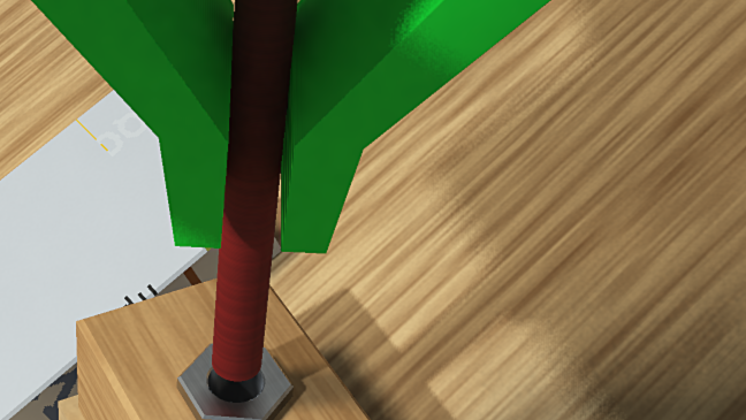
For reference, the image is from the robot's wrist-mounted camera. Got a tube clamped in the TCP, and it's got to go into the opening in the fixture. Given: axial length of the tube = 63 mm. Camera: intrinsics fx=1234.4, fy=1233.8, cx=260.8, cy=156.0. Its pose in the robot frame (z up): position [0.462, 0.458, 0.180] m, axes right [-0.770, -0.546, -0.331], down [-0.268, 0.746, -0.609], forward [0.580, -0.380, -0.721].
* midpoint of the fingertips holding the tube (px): [252, 178]
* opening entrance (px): [235, 380]
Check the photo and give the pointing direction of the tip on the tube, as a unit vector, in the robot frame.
[0.19, 0.40, -0.90]
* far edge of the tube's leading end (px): [238, 344]
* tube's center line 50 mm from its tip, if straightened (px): [260, 67]
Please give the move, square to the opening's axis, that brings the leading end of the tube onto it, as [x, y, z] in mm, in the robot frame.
[-0.2, 0.1, 0.0]
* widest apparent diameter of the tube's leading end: 50 px
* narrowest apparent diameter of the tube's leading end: 37 px
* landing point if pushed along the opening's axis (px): [235, 379]
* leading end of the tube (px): [236, 362]
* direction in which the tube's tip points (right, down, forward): [-0.07, 0.79, 0.60]
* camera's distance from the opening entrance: 18.0 cm
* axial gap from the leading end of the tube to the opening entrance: 3 mm
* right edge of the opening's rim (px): [263, 382]
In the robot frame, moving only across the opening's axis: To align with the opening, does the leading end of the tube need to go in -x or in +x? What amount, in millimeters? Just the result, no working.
0 mm
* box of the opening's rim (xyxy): [207, 359, 263, 401]
